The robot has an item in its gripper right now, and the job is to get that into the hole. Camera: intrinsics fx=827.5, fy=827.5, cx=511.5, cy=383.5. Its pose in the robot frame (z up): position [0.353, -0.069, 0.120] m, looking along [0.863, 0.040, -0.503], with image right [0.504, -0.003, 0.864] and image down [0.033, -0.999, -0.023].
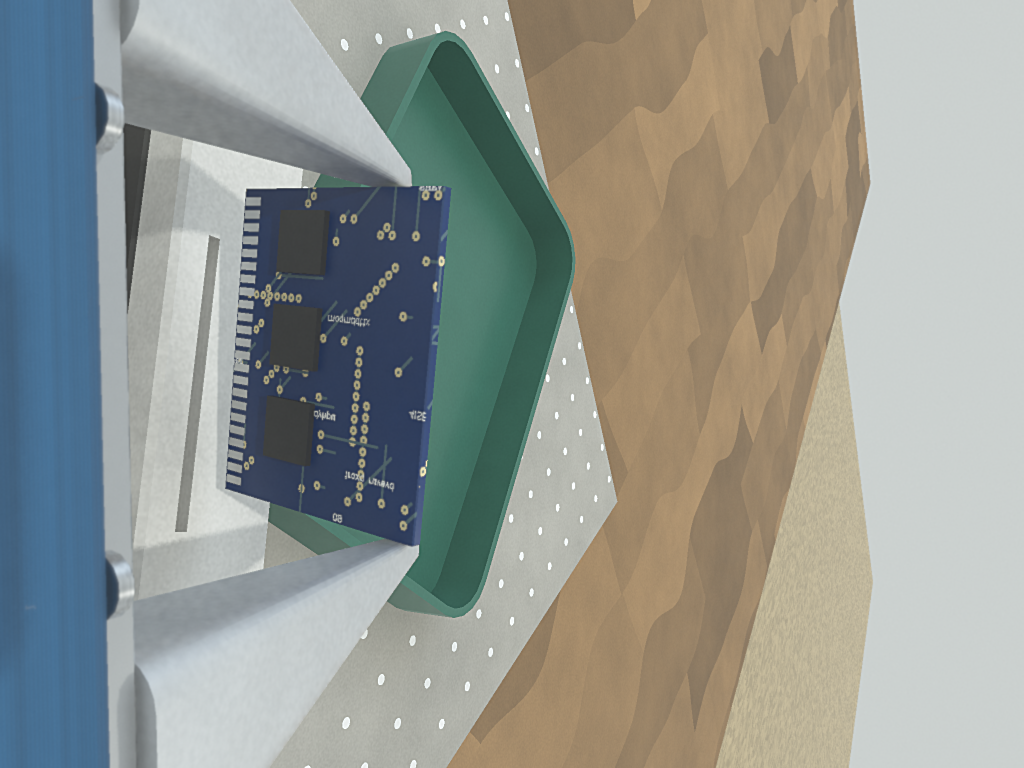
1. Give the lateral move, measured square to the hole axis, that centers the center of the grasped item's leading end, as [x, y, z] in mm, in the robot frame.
[-1.7, -6.3, 0.0]

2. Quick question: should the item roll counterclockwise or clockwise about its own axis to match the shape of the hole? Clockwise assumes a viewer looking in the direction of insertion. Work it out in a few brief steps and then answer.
Across its leading end, its midline runs from (228, 485) to (249, 192)
Matched to the hole, that would run from (207, 485) to (269, 199)
So it's rolled about 10° counterclockwise
Final answer: Clockwise

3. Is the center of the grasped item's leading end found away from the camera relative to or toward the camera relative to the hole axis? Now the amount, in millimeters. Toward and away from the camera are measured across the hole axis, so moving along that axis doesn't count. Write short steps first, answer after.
Leading end at (238, 340), hole at (198, 380)
Gap along the axis ≈ 7.4 mm
Pushed straight in, it lands at (207, 343)
Its miss has a component of 11.8 px away from the camera
Scale that way ≈ 5.04 px/mm
Offset = 11.8 / 5.04 = 2.3 mm
Final answer: Away, 2.3 mm

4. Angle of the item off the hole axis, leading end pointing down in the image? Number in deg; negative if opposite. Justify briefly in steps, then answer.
Leading end at (238, 340)
30 mm back along its center line: (374, 361)
If it were straight, that would be at (386, 330)
The difference has a component of 30.0 px down in the image
At about 7.12 px/mm, that's 30.0 / 7.12 = 4.2 mm
Its tail end leans asin(4.2 / 30) = 8° that way, so its leading end points up in the image
Final answer: -8

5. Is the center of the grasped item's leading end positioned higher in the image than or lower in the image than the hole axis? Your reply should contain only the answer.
Higher

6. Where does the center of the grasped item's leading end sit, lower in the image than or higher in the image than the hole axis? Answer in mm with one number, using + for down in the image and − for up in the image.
-6.1

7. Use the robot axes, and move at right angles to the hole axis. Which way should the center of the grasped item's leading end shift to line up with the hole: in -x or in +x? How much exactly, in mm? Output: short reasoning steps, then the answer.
Move down in the image ≈ 6.1 mm, along [0.10, -0.99, 0.00]
Move away from the camera ≈ -2.3 mm, along [0.99, 0.10, 0.00]
x: 6.1 × 0.1 + -2.3 × 0.99 = -1.7 mm
Final answer: -x, 1.7 mm

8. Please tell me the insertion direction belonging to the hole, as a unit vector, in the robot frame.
[0.00, 0.00, -1.00]

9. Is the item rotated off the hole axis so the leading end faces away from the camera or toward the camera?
Away

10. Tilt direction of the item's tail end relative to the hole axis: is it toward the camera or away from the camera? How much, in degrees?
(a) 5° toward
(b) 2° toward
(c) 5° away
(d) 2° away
a

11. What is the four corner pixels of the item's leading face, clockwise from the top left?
(244, 191), (253, 193), (232, 484), (224, 485)

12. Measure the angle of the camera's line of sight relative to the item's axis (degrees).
37°

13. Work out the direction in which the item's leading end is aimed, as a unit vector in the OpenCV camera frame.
[-0.82, -0.12, 0.56]

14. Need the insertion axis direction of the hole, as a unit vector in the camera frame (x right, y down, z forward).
[-0.86, 0.02, 0.50]
